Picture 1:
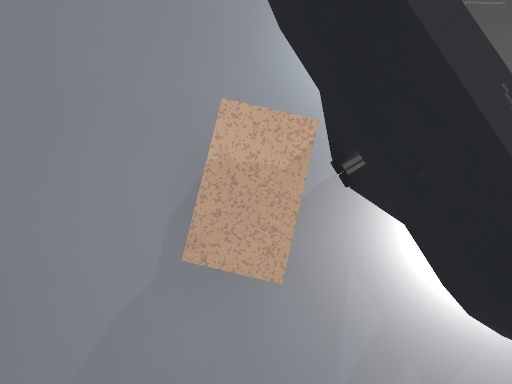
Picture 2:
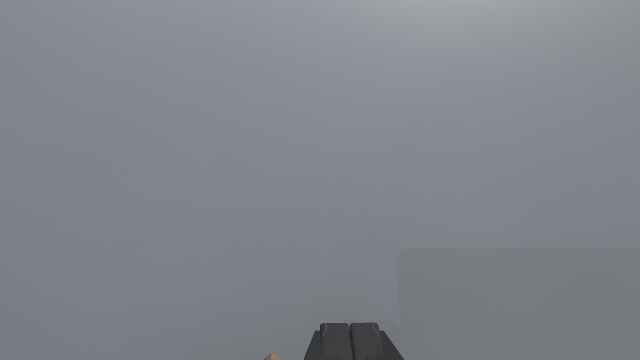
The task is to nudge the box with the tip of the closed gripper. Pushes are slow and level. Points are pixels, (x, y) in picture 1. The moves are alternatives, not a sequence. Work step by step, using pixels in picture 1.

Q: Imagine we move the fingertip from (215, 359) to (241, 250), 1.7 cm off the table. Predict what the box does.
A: Center of mass: (252, 195)
Looking along the push, its line passes 0.1 cm right of the center of mass.
That leaves almost no lever to turn it.
Answer: It slides along with almost no turn.

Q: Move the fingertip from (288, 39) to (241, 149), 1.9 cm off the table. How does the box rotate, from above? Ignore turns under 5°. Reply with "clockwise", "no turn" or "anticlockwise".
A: Center of mass: (252, 195)
Looking along the push, its line passes 1.3 cm right of the center of mass.
Pushing on the right turns it counterclockwise.
Answer: anticlockwise

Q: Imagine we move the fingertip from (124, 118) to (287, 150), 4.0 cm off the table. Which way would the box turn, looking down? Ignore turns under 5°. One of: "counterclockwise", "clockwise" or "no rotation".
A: Center of mass: (252, 195)
Looking along the push, its line passes 2.0 cm left of the center of mass.
Pushing on the left turns it clockwise.
Answer: clockwise

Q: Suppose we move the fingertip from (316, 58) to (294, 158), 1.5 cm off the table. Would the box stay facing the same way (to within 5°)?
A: Center of mass: (252, 195)
Looking along the push, its line passes 1.5 cm left of the center of mass.
Pushing on the left turns it clockwise.
Answer: No

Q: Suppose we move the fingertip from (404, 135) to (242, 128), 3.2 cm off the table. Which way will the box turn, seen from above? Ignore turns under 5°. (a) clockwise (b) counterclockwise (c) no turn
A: Center of mass: (252, 195)
Looking along the push, its line passes 2.9 cm right of the center of mass.
Pushing on the right turns it counterclockwise.
Answer: b

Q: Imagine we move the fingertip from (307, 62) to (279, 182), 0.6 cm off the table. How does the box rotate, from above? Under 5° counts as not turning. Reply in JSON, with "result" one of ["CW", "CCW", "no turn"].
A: Center of mass: (252, 195)
Looking along the push, its line passes 1.1 cm left of the center of mass.
Pushing on the left turns it clockwise.
Answer: {"result": "CW"}
